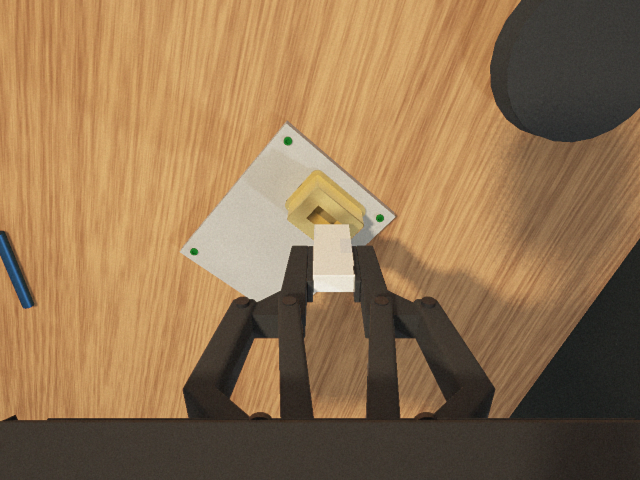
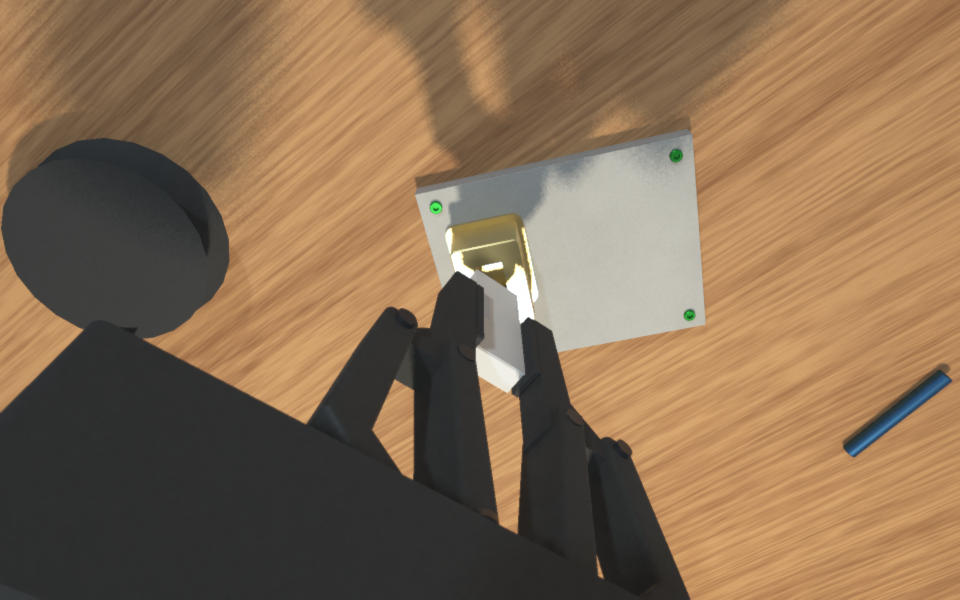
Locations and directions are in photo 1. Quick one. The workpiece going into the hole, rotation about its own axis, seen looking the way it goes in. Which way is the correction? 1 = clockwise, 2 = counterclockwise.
1
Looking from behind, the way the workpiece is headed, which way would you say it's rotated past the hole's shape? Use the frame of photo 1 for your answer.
Counterclockwise.
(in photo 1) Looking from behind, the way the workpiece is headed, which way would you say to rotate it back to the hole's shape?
Clockwise.
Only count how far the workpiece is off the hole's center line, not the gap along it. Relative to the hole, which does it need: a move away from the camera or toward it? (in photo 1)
toward
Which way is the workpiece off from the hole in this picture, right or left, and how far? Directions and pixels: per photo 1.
Right, 2.4 mm
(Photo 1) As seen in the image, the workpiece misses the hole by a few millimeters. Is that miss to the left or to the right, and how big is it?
To the right, 2.4 mm
